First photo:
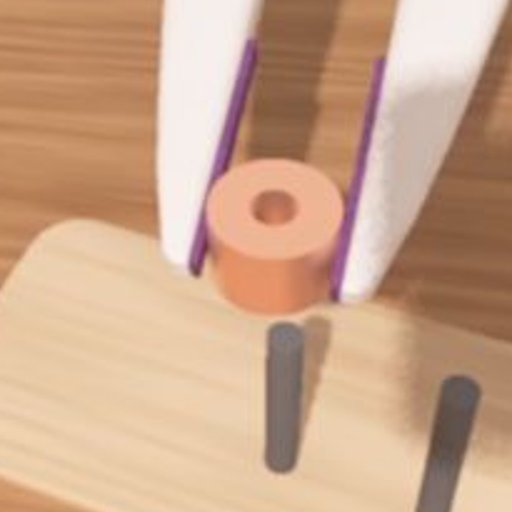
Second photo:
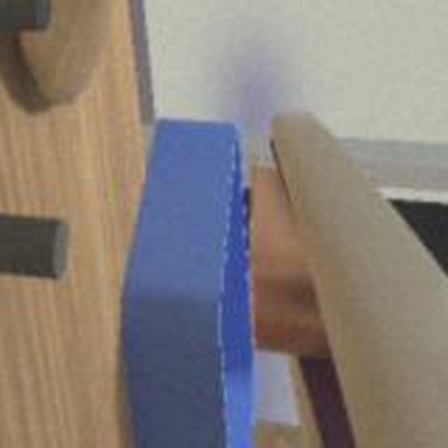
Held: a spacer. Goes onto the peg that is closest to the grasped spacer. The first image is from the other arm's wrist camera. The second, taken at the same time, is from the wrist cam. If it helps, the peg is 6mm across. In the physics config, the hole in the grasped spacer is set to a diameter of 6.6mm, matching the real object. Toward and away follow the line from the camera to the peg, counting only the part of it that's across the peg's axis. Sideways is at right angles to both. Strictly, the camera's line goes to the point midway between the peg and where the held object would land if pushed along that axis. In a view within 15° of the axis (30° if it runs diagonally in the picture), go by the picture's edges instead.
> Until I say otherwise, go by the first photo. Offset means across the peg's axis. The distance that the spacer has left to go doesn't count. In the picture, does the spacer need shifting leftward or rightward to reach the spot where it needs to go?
It needs shifting rightward.

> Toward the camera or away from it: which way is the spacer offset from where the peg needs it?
Toward

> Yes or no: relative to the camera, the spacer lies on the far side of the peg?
No

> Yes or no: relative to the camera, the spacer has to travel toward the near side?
No
